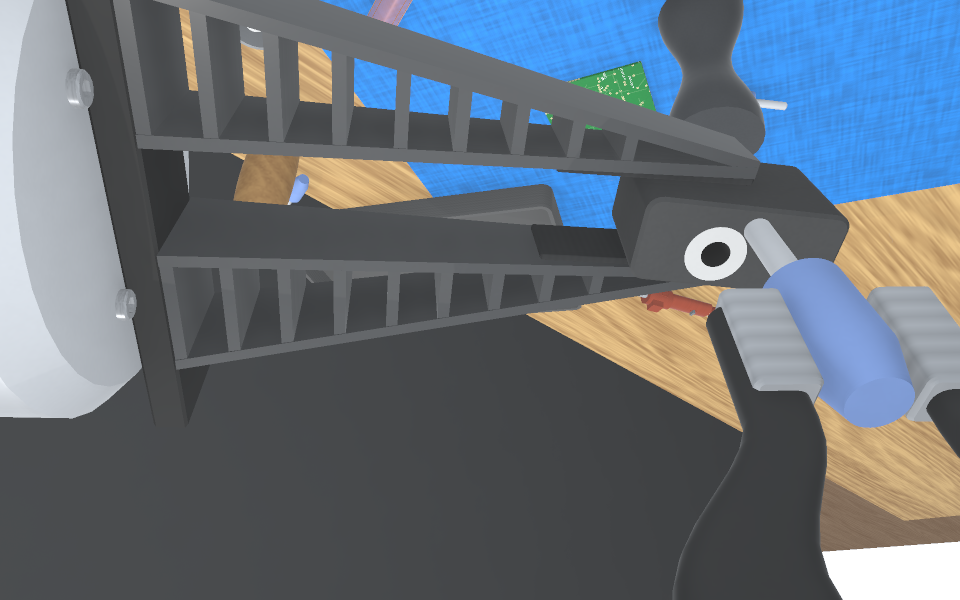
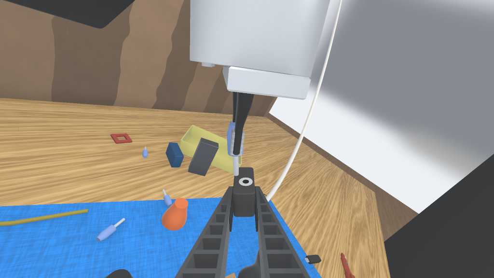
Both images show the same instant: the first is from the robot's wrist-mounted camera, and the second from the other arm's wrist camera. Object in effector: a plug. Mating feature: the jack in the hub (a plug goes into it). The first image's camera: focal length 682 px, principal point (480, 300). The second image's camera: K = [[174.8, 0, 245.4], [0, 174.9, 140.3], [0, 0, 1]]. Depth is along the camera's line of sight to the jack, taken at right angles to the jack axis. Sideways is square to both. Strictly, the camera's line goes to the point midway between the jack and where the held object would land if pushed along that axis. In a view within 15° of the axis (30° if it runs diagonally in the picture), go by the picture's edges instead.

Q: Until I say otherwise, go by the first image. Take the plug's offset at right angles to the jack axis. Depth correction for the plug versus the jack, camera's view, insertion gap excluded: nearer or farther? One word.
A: farther
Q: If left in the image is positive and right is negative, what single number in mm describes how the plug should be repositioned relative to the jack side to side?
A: +7 mm
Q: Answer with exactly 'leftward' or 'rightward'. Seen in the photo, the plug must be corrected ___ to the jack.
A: leftward
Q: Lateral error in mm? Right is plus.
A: 7 mm
